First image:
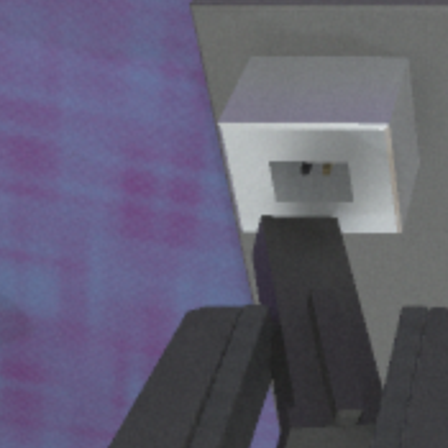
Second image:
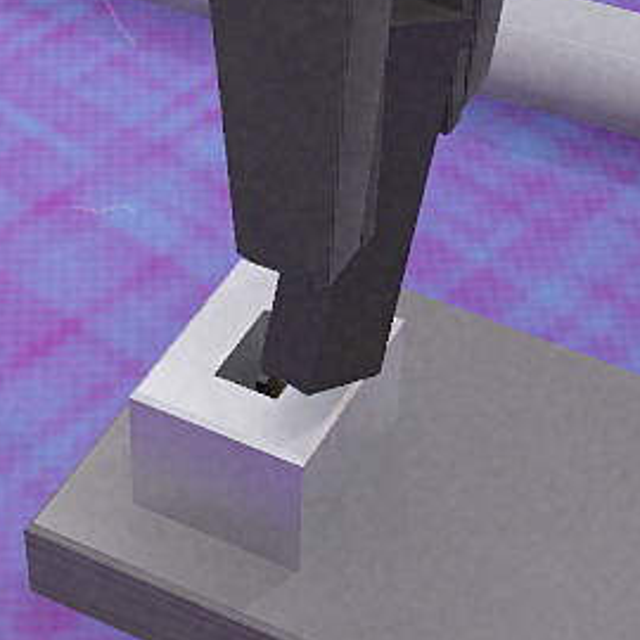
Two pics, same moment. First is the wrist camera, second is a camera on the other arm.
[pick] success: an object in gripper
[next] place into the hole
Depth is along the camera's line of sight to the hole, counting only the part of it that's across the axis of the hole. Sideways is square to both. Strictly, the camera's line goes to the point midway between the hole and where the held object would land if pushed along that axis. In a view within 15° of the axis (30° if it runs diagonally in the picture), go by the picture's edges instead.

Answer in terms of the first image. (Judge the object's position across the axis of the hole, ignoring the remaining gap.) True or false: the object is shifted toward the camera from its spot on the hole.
False

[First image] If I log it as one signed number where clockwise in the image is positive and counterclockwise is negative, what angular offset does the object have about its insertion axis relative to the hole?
19°

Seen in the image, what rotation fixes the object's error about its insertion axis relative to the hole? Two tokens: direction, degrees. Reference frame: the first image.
anticlockwise 19

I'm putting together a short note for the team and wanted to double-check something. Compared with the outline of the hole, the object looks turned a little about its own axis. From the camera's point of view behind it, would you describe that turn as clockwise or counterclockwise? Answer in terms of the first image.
Clockwise

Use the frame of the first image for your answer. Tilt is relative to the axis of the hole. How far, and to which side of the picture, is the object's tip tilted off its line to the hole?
20° to the left

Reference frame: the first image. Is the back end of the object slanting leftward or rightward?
It slants rightward.

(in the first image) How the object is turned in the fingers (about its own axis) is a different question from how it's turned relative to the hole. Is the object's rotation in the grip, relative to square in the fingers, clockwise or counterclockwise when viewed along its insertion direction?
Clockwise

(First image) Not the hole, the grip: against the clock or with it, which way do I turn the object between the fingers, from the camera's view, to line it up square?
against

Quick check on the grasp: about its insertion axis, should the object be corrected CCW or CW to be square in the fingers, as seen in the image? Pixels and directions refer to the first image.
CCW
